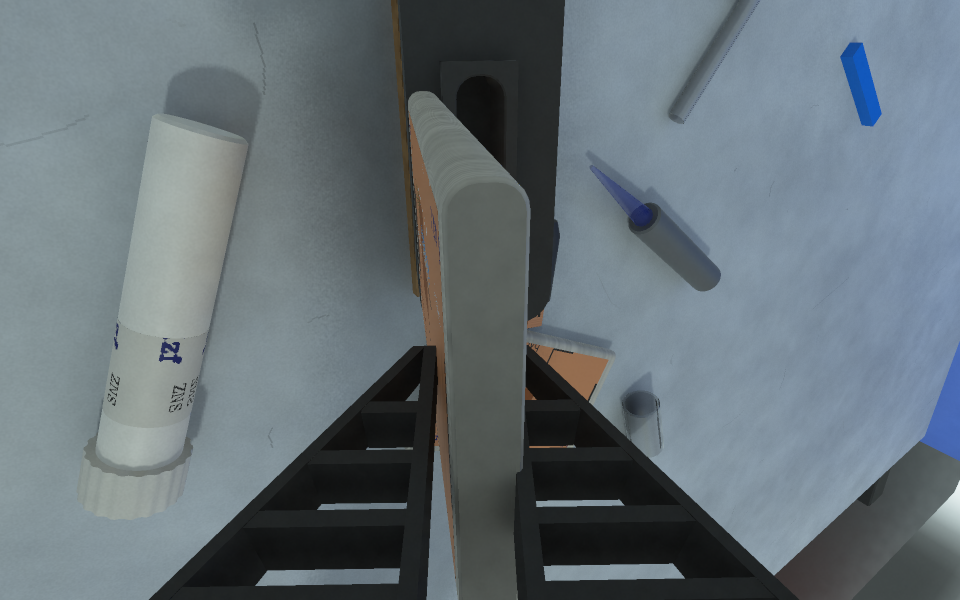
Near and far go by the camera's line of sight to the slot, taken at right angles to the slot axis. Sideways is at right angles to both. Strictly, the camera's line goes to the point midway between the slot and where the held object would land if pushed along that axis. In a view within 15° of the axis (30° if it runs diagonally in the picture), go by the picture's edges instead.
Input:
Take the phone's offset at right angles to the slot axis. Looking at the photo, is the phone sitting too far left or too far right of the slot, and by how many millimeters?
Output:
Too far left, 14.7 mm
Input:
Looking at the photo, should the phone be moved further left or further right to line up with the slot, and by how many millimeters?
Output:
Further right, 14.7 mm
